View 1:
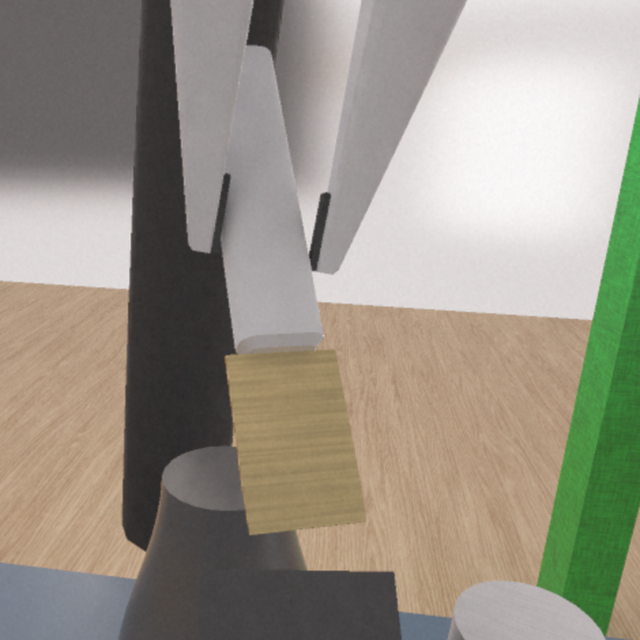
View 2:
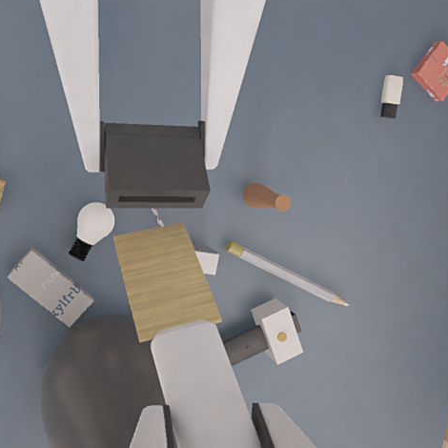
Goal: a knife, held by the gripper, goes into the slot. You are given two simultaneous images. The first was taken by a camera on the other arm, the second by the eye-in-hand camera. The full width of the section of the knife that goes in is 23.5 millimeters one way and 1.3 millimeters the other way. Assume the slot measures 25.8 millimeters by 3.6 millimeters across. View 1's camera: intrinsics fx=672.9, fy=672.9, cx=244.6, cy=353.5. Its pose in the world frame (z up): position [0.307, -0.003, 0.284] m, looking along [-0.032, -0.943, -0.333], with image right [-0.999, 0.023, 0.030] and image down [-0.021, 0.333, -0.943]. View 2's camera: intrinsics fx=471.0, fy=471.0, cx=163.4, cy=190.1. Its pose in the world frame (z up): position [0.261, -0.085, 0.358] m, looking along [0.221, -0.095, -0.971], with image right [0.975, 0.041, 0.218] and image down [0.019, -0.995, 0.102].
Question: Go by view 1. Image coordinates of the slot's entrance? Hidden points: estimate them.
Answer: (294, 577)
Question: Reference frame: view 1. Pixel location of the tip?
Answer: (308, 528)
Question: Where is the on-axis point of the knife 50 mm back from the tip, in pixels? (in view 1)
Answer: (271, 291)
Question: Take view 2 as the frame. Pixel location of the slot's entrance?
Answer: (157, 199)
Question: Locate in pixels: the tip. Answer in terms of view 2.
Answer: (148, 229)
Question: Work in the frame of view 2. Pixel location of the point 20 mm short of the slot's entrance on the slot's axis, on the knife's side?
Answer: (164, 254)
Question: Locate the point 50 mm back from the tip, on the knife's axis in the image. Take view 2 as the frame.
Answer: (198, 382)
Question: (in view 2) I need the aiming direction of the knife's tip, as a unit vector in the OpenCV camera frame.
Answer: [-0.27, -0.72, 0.64]
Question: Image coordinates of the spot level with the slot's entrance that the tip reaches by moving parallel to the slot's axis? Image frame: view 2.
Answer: (146, 204)
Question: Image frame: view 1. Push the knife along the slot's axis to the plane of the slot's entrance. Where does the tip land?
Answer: (311, 581)
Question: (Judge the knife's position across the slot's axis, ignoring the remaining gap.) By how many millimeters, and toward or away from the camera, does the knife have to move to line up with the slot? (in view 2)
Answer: 2 mm toward the camera.
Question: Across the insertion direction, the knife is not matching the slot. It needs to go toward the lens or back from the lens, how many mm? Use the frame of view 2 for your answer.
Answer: Toward the lens, 2 mm.
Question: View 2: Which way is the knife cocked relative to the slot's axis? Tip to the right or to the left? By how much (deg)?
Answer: left, 10 deg
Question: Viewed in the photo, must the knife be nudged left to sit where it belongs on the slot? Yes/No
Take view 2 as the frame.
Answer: No
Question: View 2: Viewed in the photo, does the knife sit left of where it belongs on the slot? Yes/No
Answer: Yes
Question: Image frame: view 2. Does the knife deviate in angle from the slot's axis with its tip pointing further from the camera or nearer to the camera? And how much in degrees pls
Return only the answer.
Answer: further, 8 deg
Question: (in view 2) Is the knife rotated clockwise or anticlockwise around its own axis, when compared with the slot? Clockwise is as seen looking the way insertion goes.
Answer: anticlockwise
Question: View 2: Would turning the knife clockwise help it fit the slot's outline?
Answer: Yes.
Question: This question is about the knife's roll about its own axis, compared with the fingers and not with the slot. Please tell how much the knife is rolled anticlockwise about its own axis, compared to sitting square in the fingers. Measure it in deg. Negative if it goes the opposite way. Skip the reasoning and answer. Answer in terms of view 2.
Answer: 1
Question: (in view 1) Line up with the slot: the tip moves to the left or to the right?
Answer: left
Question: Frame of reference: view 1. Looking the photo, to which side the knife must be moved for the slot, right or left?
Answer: Left
